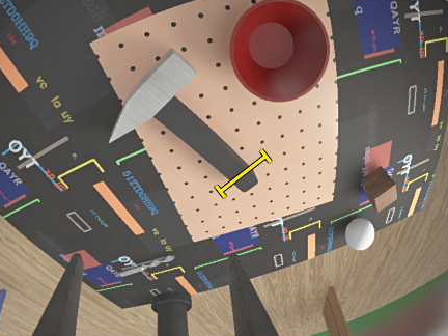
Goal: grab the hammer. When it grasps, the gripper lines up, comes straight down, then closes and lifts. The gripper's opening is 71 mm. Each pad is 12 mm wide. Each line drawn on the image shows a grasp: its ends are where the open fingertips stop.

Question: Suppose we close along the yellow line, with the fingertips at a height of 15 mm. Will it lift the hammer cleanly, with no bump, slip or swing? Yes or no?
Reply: No
